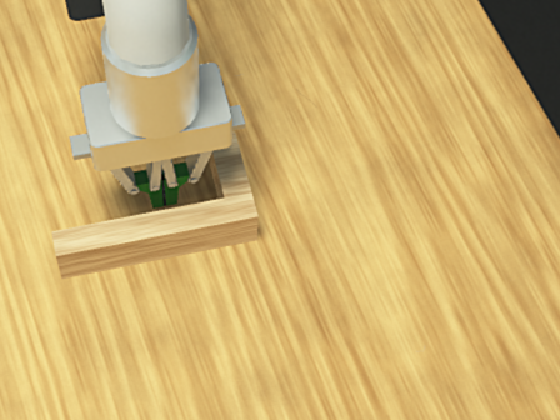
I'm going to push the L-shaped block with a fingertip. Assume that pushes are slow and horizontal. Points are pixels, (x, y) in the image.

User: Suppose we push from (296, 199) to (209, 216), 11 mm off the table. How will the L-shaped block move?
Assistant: It slides along with almost no turn.
